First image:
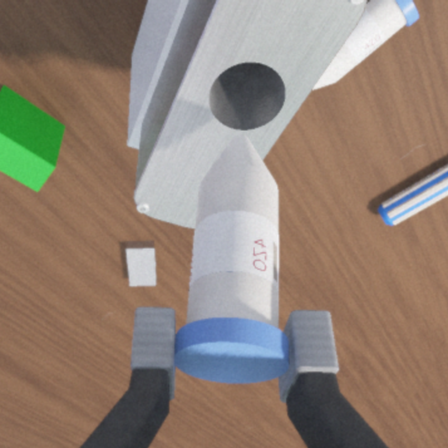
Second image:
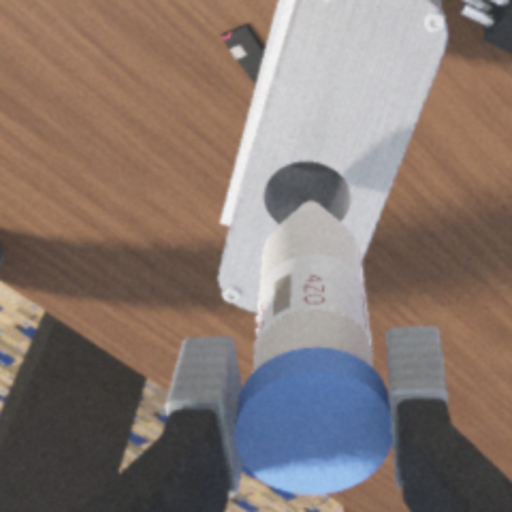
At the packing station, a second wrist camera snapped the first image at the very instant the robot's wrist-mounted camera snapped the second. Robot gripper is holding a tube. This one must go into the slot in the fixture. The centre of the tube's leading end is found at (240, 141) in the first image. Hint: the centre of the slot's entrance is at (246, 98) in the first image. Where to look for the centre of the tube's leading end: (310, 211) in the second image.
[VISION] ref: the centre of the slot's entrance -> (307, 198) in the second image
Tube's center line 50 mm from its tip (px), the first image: (234, 279)
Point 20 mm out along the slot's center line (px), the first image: (250, 140)
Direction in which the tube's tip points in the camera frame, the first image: [0.08, -0.88, 0.47]
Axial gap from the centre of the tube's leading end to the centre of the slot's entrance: 14.0 mm
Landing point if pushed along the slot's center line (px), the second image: (313, 181)
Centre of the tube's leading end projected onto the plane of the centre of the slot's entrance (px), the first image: (238, 113)

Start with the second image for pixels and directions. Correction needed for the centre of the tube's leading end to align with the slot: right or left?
Left

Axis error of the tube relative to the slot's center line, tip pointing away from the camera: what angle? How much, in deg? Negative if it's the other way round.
4

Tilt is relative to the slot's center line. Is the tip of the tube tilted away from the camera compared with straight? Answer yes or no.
yes

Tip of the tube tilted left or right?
Left

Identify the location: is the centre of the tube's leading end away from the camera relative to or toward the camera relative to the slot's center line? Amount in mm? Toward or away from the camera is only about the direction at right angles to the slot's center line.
Toward, 5.7 mm

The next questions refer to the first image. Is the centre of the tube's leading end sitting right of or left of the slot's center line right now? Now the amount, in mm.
Left, 3.1 mm

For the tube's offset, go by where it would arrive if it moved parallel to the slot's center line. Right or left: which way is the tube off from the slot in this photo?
It's off to the left.
